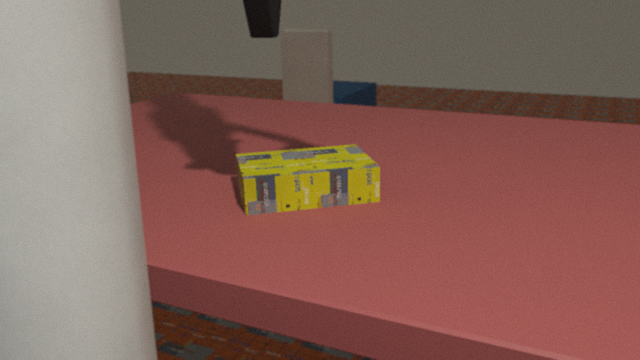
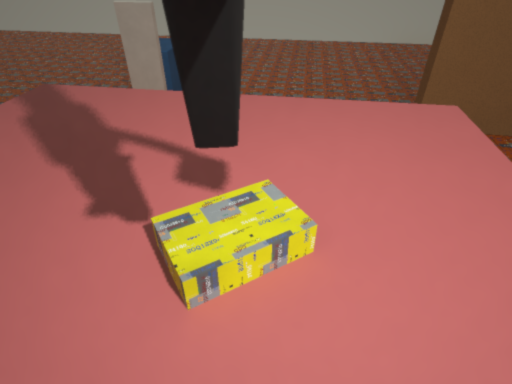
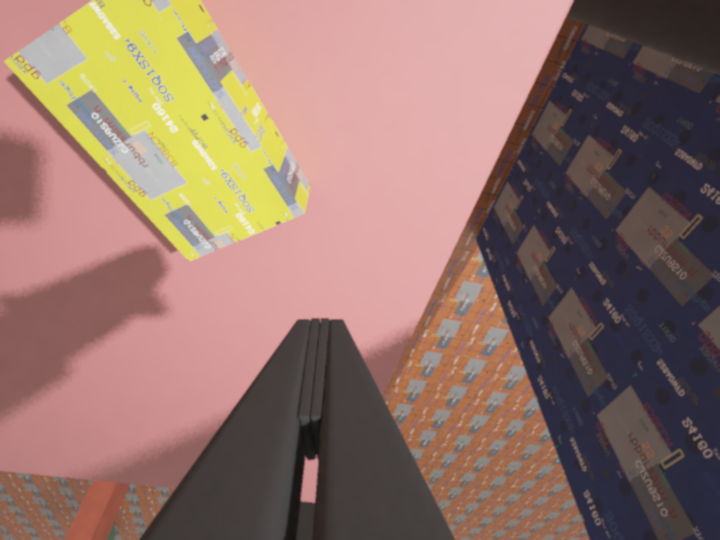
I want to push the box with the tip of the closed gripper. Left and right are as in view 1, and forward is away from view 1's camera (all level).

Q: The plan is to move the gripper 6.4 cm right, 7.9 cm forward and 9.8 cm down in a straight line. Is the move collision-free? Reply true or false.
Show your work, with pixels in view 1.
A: Path of the gripper's tip: (264, 37) to (356, 147)
Height above the table: 13.5 cm to 3.7 cm
Nothing is in the way.
Answer: true
